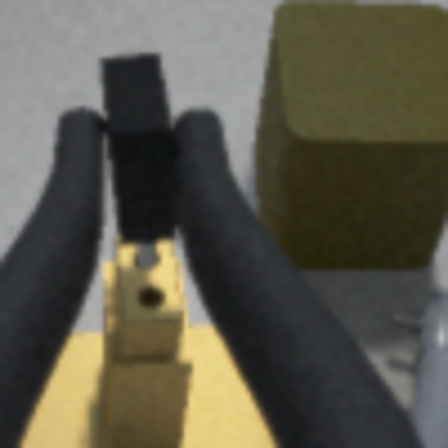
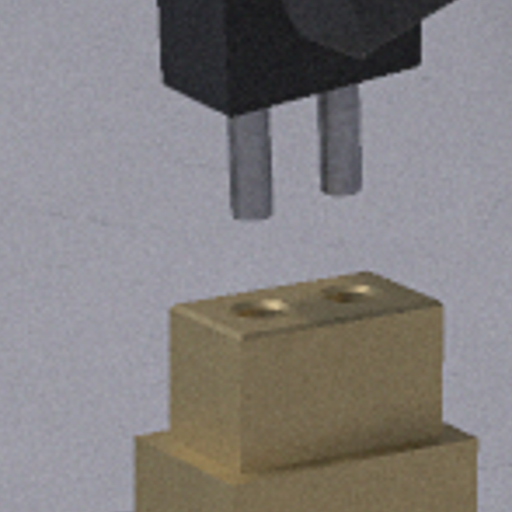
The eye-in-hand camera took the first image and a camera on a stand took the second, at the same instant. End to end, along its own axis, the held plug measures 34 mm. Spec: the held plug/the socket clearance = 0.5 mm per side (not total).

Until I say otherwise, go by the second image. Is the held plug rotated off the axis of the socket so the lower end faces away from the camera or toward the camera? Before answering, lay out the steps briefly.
If it were straight, the held plug would be seen about 75° from end-on
It's seen about 69° from end-on
Its top leans 75 - 69 = 6° toward the camera, so its lower end points away from the camera
=> Away
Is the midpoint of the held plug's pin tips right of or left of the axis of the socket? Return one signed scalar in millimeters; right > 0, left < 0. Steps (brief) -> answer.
Lower end at x=297, y=201, socket at x=306, y=301
Gap along the axis ≈ 8.1 mm
Pushed straight in, it lands at x=296, y=306
Its miss has a component of 10.4 px left
Scale that way ≈ 13.3 px/mm
Offset = 10.4 / 13.3 = 0.8 mm
=> -0.8
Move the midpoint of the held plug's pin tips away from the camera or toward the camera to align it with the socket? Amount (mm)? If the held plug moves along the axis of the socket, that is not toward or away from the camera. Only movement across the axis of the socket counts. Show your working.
The second image: lower end at x=297, y=201, socket at x=306, y=301
The first image: lower end at x=145, y=243, socket at x=148, y=277
Let g be the gap along the axis, d the offset away from the second image's camera, and s the offset to the right in the second image
s ≈ -0.8 mm
In the second image it looks 7.4 mm out along the axis: 0.96 g + 0.28 d = 7.4
In the first image it looks -0.9 mm across the axis (right is positive): 0.91 d - 0.42 s = -0.9
Solving: g = 8.1 mm, d = -1.4 mm
=> Away, 1.4 mm
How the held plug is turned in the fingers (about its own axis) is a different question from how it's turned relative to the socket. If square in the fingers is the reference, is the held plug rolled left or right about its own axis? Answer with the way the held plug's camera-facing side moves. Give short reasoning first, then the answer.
Across its lower end, its midline runs from x=235, y=218 to x=357, y=184
Square in the fingers, that would run from x=232, y=216 to x=361, y=186
So it's rolled about 6° right
=> Right
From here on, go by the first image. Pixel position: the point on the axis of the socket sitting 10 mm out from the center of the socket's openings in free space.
x=150, y=243
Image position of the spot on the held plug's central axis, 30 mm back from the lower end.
x=136, y=112
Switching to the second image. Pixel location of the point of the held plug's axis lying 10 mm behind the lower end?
x=291, y=72
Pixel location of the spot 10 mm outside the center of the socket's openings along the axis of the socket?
x=307, y=171
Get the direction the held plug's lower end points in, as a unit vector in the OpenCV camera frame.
[0.04, 0.87, 0.49]
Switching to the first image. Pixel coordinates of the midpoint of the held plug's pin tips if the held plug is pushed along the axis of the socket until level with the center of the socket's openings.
x=143, y=271
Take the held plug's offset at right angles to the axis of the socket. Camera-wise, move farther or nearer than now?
Nearer
